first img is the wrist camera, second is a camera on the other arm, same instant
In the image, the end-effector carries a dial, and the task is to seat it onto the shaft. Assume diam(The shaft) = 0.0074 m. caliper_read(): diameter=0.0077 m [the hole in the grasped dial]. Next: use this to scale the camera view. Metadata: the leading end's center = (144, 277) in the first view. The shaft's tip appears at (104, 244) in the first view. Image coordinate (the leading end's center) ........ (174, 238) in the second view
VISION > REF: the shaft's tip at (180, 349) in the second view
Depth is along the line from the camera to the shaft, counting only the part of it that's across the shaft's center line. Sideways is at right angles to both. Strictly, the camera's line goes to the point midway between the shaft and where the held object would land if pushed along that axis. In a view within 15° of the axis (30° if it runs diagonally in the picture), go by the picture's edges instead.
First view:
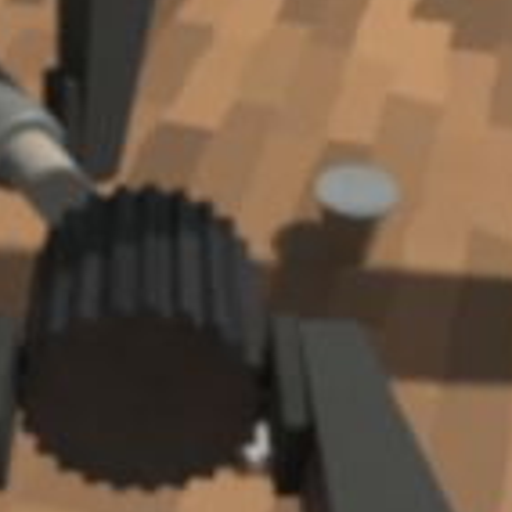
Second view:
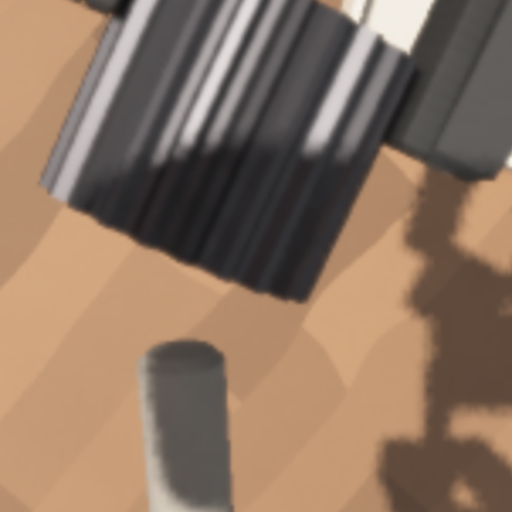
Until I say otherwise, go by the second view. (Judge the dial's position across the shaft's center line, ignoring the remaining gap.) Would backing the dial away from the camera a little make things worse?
No

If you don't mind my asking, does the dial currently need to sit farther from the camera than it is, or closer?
farther

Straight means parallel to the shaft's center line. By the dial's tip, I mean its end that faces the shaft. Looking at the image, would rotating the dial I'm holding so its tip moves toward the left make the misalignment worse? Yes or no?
Yes

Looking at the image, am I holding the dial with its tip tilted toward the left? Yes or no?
Yes

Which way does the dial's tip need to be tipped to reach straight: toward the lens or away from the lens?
Away from the lens, by 3°.
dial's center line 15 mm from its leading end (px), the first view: (142, 370)
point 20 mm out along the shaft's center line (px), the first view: (192, 343)
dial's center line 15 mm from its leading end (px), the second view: (254, 63)
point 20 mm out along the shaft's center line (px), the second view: (163, 106)
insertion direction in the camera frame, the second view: [0.06, 0.92, 0.38]
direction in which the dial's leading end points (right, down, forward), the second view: [-0.41, 0.86, 0.29]
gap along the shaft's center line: 10 mm
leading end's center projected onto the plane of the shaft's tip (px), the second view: (182, 355)
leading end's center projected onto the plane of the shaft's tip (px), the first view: (104, 232)

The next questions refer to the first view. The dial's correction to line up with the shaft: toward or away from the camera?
Away

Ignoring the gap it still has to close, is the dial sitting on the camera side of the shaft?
Yes
